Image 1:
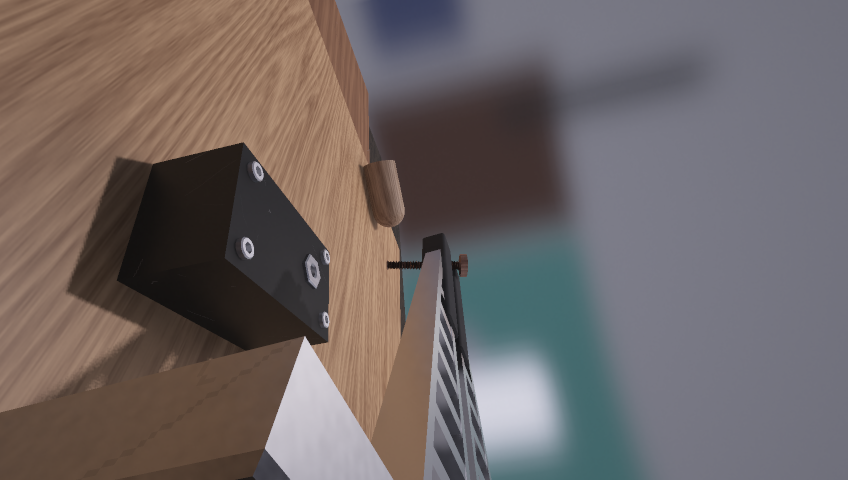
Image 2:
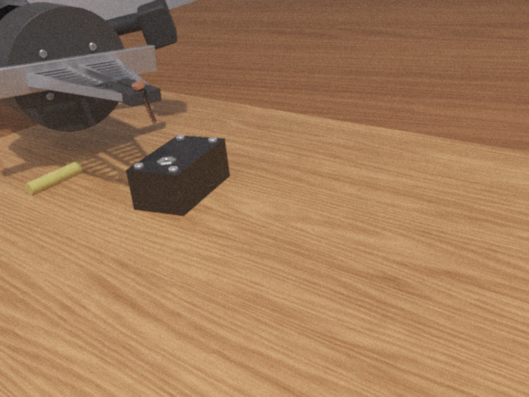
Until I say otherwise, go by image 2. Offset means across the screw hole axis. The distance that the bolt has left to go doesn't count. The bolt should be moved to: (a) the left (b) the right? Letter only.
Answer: b

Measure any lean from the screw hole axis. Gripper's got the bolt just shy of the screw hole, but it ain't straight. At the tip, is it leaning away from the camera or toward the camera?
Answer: Away

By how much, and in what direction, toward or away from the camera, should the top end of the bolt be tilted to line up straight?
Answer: 7° away from the camera

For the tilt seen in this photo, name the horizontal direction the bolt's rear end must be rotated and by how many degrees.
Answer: Right, 12°

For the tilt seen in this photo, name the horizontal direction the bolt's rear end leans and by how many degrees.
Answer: Left, 12°
